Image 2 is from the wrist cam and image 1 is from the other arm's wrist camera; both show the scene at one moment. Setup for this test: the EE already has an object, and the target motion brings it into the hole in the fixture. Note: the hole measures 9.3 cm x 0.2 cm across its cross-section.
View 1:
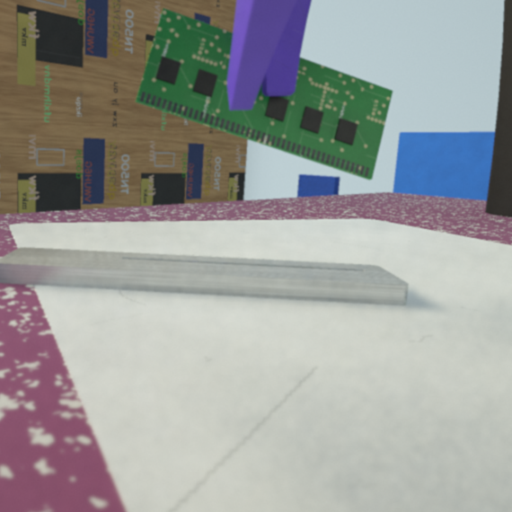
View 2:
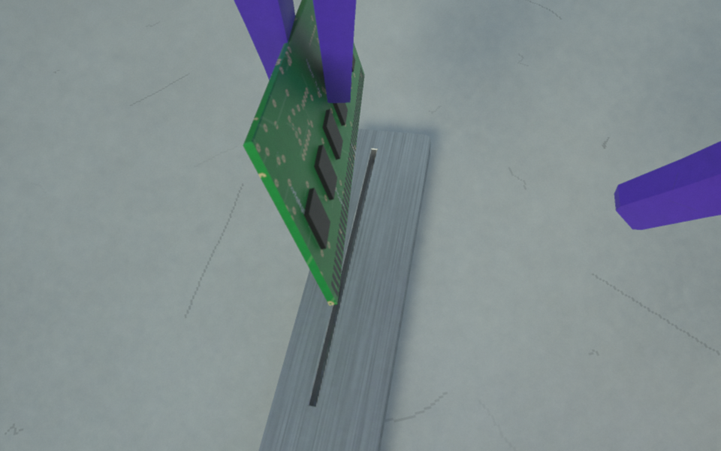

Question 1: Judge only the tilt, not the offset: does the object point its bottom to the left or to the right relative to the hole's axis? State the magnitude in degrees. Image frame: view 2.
11 degrees right
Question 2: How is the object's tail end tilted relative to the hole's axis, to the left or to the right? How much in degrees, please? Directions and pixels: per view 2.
11 degrees left
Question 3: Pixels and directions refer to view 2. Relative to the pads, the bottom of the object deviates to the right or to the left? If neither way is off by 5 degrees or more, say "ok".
right
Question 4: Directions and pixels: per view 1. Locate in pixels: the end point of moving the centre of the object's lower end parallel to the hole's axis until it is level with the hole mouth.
[248, 267]
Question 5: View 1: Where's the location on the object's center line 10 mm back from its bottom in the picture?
[263, 116]
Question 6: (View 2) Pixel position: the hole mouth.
[347, 259]
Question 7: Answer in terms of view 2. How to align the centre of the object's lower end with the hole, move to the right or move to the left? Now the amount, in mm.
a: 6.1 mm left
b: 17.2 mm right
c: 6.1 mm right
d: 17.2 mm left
a
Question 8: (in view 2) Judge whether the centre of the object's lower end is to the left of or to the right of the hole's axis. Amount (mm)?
6.1 mm right
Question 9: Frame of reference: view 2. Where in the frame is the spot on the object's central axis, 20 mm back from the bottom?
[323, 89]
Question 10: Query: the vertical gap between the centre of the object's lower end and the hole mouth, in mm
46.9
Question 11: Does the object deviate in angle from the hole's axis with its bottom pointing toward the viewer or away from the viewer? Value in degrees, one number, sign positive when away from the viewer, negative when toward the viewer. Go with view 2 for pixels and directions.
-18
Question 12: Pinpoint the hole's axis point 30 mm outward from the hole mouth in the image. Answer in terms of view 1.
[246, 187]
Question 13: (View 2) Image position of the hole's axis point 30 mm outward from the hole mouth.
[335, 204]
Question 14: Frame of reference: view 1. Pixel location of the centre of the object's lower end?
[256, 141]
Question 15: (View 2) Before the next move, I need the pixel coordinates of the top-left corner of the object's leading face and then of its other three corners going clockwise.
[359, 80], [364, 78], [338, 295], [330, 296]
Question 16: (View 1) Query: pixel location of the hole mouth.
[241, 264]
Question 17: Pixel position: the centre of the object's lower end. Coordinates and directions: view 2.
[351, 161]
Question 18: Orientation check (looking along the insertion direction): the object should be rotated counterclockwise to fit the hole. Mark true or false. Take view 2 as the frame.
False
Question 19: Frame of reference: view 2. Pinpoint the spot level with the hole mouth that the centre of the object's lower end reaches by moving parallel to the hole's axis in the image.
[366, 256]
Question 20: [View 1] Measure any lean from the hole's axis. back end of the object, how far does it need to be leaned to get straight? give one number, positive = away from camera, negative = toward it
-18°
